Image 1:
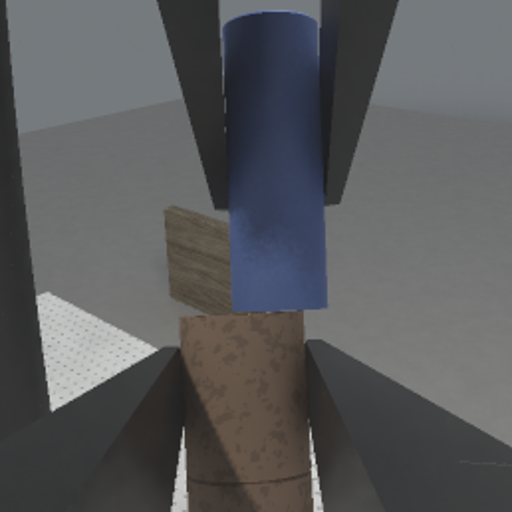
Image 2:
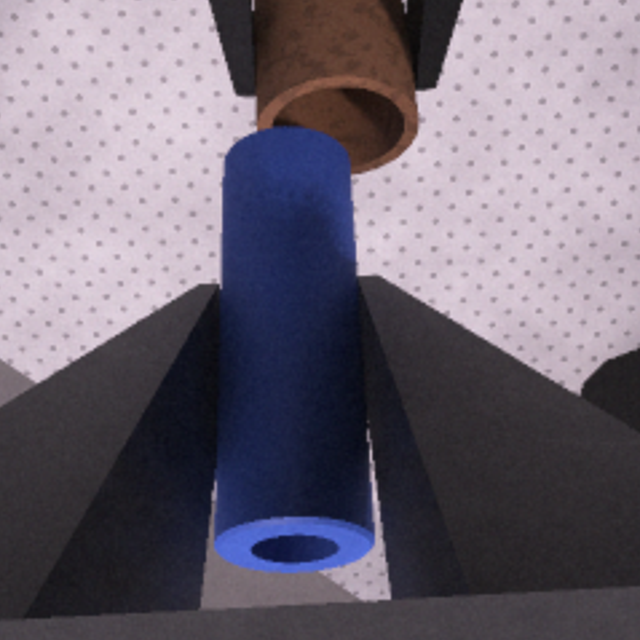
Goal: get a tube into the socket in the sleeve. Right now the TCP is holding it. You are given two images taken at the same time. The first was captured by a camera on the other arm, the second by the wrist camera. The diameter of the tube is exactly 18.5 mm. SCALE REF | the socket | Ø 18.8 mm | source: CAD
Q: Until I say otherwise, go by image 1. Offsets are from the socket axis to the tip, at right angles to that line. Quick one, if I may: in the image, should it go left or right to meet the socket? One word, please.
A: left
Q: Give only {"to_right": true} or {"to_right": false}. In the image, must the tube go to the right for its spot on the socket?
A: {"to_right": false}
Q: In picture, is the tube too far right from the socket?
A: Yes
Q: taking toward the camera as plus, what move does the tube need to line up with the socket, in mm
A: +8 mm
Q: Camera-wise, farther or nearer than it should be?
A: Farther
